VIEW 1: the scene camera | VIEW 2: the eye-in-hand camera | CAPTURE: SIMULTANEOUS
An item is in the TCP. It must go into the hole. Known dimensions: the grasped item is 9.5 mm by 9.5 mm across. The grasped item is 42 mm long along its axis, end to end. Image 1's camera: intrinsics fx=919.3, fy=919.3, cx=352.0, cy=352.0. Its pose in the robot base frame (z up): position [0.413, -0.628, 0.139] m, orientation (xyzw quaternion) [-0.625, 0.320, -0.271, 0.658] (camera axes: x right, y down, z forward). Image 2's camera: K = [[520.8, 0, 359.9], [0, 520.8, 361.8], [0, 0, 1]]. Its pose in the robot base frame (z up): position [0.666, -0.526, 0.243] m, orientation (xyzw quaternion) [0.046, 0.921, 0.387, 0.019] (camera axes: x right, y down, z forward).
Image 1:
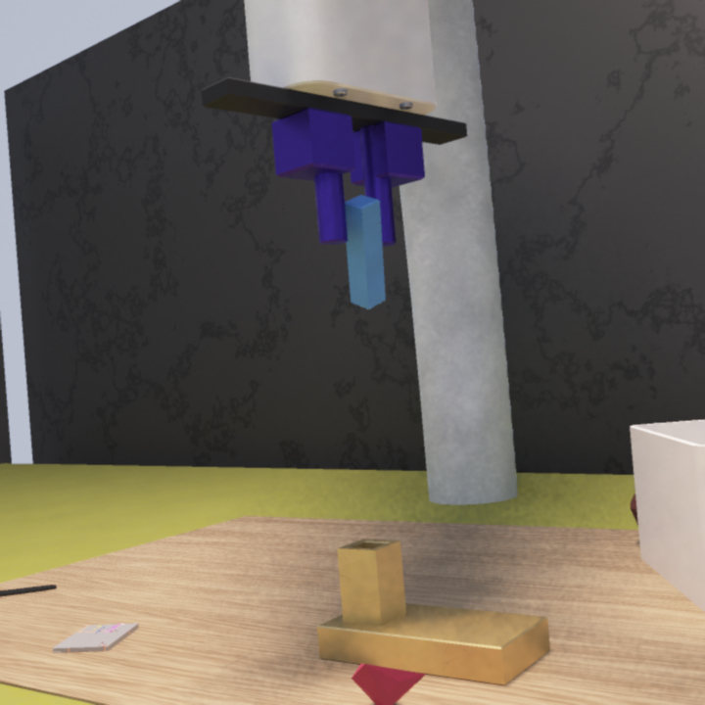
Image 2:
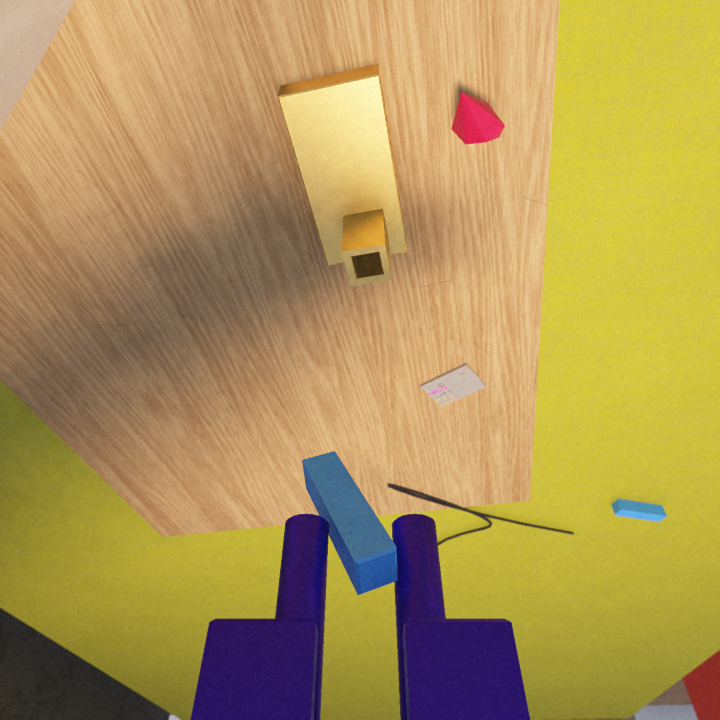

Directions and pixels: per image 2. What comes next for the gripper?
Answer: Tilt the item's tail end 20° left and 24° farther from the camera, pivoting on its leading end. Turn it 11° counterclockwise, as seen from its tail end. Shift the item 14.1 mm right and 4.6 mm closer to the camera. Then slide it straight in.
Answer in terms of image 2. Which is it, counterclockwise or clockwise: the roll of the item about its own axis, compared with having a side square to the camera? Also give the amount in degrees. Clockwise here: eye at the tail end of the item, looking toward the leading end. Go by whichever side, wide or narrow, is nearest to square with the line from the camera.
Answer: 18° clockwise
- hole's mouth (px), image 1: [368, 544]
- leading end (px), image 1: [368, 302]
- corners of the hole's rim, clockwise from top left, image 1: [348, 547], [365, 541], [388, 542], [373, 548]
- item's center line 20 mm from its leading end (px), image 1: [365, 255]
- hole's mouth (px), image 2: [367, 266]
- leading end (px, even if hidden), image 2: [319, 468]
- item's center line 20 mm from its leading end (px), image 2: [343, 510]
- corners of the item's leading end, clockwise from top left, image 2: [303, 460], [332, 452], [335, 476], [307, 484]
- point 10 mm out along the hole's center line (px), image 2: [367, 281]
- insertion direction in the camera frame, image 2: [0.00, -0.71, 0.70]
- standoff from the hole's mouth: 91.3 mm
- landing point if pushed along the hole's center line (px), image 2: [332, 274]
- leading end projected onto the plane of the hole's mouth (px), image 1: [387, 536]
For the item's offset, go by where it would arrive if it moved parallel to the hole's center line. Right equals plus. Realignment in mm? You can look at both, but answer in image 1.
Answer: -7.3 mm
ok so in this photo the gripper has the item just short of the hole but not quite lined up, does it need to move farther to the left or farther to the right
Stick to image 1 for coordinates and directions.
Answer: farther to the left
